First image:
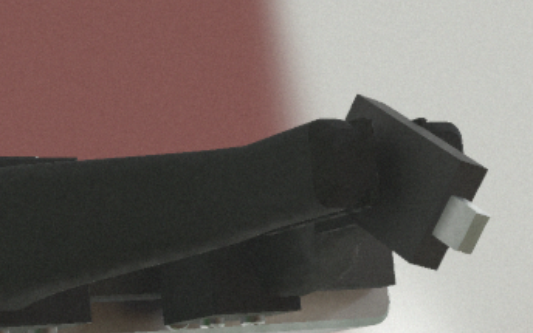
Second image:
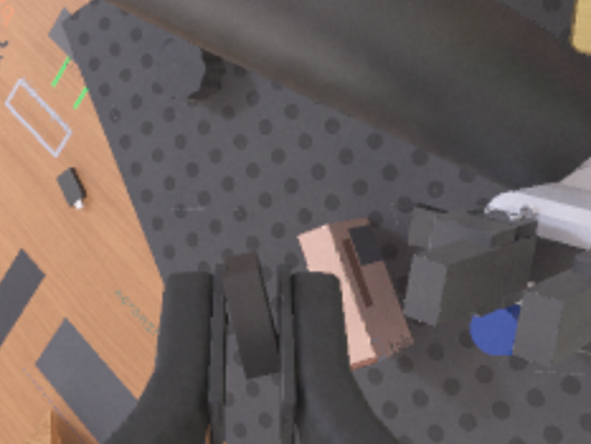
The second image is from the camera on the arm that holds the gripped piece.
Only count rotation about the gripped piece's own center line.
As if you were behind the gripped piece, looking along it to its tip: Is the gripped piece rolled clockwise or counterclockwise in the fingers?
counterclockwise
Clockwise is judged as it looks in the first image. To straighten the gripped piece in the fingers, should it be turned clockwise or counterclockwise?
counterclockwise
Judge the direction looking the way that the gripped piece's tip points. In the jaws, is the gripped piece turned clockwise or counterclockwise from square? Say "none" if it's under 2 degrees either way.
counterclockwise
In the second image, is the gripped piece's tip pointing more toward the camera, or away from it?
away
